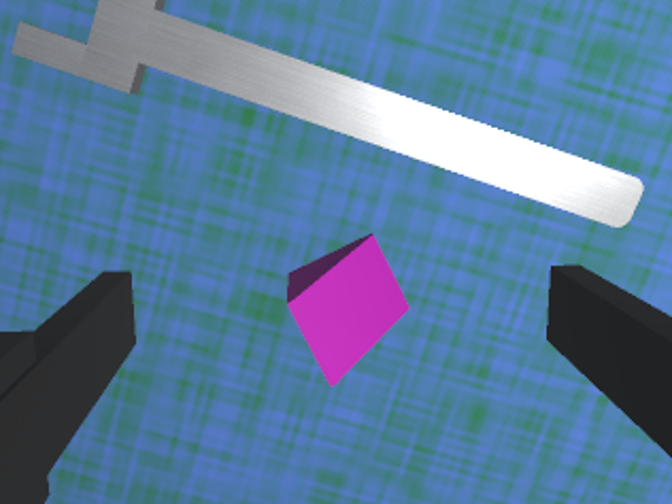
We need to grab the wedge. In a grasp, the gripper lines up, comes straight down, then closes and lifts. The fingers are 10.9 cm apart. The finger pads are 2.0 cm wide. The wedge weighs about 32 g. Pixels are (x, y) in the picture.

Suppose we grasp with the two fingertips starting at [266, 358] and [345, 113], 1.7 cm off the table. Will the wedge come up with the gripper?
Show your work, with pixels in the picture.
Way in: clear.
The fingers overlap it by 2.2 cm from their tips.
They meet a corner or a slope.
That's too steep for friction to hold.
Answer: No
